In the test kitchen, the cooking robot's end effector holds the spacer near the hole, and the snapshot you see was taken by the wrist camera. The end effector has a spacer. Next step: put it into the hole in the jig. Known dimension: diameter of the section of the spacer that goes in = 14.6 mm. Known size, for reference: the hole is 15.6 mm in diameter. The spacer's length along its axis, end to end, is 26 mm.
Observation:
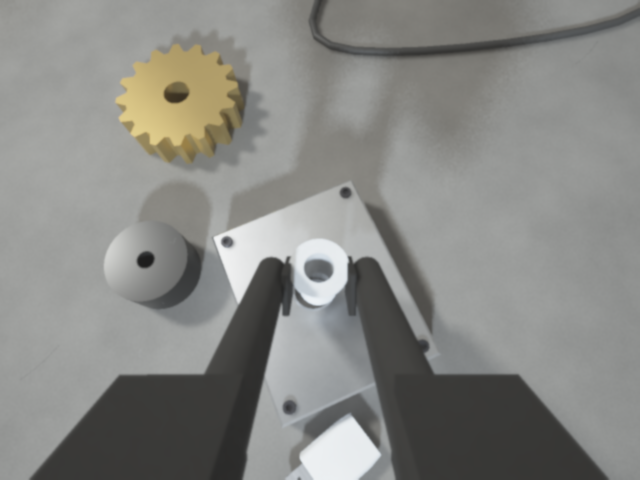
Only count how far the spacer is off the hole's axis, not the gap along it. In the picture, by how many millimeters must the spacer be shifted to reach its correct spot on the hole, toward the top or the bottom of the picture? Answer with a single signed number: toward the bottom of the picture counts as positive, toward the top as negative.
-0.8 mm

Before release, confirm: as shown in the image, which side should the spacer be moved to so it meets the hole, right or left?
Left

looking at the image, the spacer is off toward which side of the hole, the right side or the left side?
the right side

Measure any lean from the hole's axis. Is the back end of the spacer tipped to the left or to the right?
right
